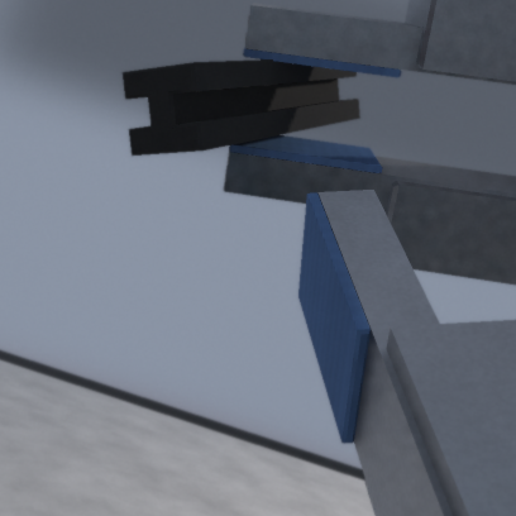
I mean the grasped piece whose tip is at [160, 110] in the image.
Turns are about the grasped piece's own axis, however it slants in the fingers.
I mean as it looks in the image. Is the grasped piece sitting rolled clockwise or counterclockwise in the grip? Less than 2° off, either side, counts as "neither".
counterclockwise
